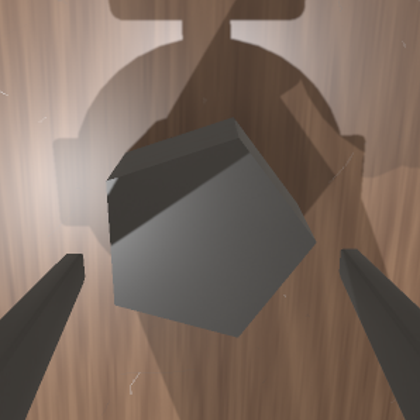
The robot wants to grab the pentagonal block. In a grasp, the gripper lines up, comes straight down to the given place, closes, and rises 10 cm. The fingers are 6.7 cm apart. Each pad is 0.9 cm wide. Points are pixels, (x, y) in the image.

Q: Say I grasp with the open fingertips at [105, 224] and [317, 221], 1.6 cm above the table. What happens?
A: It's held firmly, and lifts cleanly.
